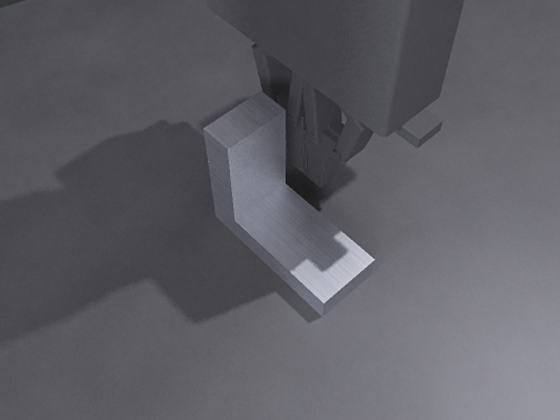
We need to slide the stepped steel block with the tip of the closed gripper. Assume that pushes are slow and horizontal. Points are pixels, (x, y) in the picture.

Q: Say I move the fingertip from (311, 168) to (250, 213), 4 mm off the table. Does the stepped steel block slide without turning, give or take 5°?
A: No.
